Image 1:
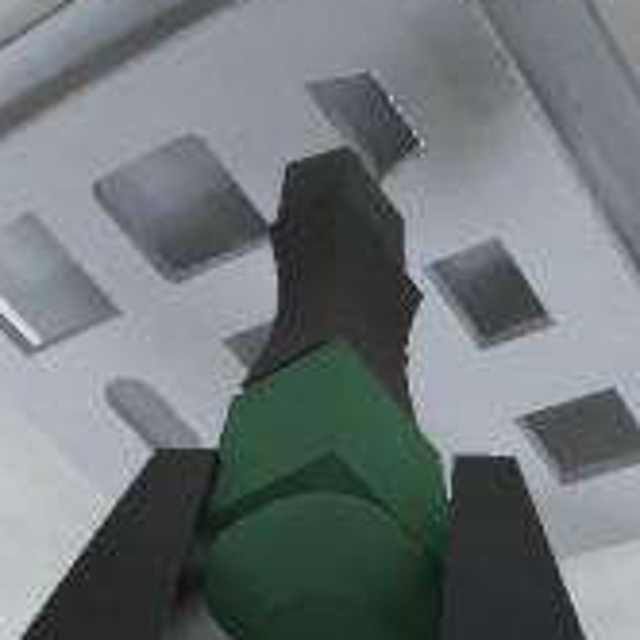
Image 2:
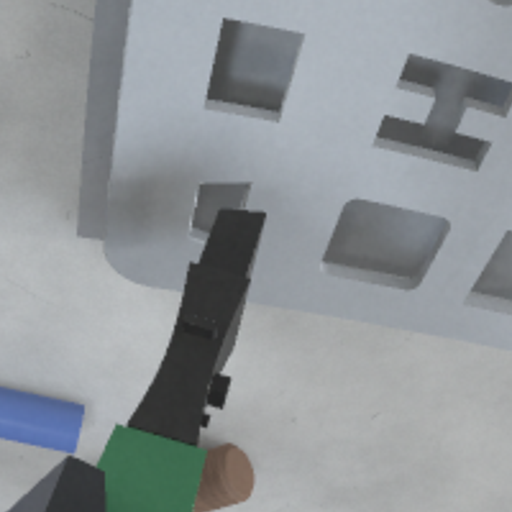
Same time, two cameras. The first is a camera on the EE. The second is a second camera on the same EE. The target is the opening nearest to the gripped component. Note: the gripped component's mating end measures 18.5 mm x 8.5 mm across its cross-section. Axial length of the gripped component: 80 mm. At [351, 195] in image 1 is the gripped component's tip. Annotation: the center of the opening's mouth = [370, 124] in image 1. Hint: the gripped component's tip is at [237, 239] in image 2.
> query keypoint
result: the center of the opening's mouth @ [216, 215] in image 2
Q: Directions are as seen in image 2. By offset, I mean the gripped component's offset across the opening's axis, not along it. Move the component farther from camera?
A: Yes
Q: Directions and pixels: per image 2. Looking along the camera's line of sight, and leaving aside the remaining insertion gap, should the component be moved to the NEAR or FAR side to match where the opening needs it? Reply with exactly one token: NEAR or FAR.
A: FAR
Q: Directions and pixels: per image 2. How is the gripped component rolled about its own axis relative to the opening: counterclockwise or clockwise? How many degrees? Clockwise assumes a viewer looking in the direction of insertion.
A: Counterclockwise, 2°
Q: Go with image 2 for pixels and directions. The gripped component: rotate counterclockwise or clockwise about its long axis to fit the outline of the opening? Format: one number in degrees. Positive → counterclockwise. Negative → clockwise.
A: -2
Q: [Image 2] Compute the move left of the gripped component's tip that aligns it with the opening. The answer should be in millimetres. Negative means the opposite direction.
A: +4.2
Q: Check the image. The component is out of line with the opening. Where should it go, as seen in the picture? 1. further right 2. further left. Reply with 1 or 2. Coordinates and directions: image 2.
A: 2
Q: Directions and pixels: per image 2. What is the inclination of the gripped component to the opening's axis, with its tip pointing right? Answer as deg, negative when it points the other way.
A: +11
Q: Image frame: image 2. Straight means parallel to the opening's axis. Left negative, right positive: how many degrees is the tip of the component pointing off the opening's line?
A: 11°
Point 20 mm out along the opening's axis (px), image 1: [344, 206]
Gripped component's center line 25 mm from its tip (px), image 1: [344, 294]
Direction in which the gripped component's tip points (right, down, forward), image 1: [-0.07, -0.61, 0.79]
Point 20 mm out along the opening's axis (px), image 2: [210, 289]
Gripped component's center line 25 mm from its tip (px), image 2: [201, 339]
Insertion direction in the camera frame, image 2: [0.05, -0.86, 0.50]
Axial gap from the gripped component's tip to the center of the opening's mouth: 10.0 mm
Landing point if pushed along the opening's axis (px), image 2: [239, 204]
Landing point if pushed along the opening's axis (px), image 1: [363, 156]
